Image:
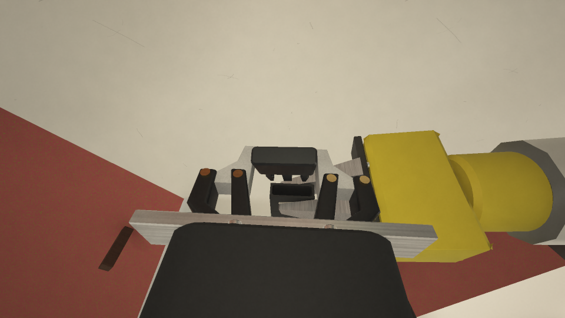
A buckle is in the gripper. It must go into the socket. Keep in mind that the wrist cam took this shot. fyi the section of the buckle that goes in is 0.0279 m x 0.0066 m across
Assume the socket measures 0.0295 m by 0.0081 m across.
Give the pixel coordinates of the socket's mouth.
(292, 190)
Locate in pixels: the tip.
(288, 176)
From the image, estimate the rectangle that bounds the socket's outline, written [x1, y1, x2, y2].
[271, 184, 312, 196]
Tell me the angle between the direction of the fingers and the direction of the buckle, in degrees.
63
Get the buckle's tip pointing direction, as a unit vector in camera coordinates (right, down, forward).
[0.07, 0.27, 0.96]
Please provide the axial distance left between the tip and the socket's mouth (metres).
0.0126
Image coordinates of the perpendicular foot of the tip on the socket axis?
(293, 182)
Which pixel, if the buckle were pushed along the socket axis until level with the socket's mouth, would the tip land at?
(287, 184)
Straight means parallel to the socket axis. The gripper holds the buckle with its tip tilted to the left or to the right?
The tip is tilted to the right.
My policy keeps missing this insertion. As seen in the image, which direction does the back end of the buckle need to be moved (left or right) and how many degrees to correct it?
Right, 3 degrees
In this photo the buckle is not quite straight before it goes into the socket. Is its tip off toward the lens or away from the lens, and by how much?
Away from the lens, 19°
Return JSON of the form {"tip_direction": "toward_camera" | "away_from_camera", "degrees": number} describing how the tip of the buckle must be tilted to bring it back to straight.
{"tip_direction": "toward_camera", "degrees": 19}
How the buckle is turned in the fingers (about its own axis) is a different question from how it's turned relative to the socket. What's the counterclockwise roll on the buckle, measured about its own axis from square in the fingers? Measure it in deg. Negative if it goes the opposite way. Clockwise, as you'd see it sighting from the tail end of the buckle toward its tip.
+1
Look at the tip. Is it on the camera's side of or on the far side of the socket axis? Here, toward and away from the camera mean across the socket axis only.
Far side
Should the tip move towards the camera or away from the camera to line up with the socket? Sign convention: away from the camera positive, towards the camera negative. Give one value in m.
-0.0042
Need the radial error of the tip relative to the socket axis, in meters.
0.0057
